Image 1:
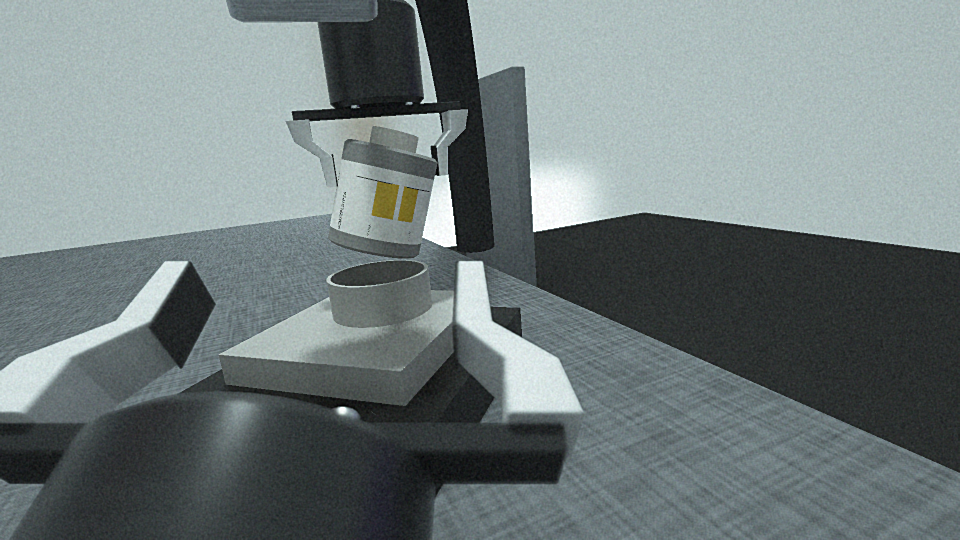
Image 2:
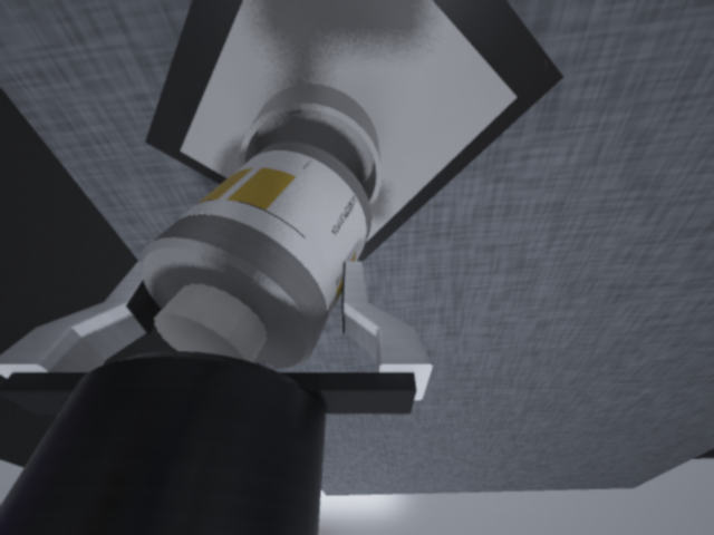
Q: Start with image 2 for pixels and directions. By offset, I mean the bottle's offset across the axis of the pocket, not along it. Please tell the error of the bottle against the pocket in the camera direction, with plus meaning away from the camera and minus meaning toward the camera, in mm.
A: +5.6 mm
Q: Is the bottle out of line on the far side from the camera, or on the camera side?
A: On the far side from the camera, 5.6 mm.
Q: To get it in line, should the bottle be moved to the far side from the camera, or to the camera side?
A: To the camera side, 5.6 mm.
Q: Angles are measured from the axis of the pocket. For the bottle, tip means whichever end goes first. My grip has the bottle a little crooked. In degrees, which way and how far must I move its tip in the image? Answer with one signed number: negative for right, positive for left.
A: 18°
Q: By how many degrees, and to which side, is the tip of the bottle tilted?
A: 18° to the right
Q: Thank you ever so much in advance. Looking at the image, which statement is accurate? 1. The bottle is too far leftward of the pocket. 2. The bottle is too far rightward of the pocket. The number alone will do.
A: 2
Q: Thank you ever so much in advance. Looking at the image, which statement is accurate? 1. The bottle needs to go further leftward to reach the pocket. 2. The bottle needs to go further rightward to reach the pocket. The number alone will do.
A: 1
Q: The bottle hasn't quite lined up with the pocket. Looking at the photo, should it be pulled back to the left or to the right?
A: It should be pulled back to the left.
